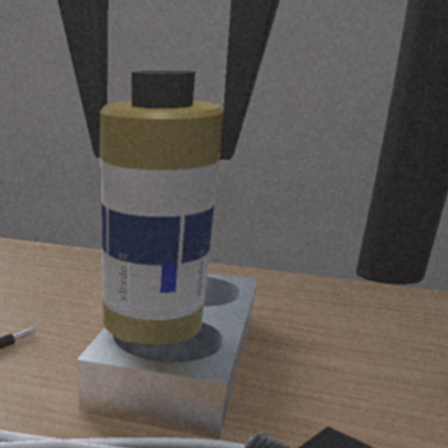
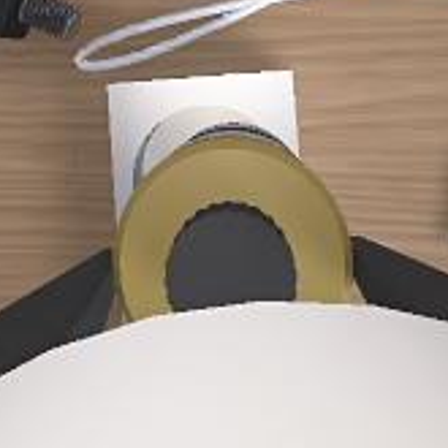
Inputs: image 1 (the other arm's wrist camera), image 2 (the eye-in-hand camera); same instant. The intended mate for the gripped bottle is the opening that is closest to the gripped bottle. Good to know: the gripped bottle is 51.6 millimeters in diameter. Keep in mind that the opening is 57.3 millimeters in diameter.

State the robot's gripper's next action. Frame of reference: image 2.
Tilt the gripped bottle's tail end 3 deg toward the bottom of the picture, pivoting on its leading end. Shift the gripped bottle 10 mm to the left and 3 mm toward the top of the picture. Then push it straight in.
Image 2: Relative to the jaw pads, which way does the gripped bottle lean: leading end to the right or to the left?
right
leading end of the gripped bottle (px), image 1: [151, 324]
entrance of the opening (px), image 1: [168, 336]
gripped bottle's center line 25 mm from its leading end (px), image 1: [153, 279]
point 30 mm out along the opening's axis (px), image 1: [171, 280]
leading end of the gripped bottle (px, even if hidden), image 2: [234, 192]
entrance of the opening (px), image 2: [207, 181]
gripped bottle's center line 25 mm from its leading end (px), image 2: [234, 204]
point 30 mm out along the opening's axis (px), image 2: [204, 198]
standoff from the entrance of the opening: 4 mm
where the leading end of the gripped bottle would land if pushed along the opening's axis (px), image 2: [234, 190]
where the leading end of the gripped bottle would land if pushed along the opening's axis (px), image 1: [151, 330]
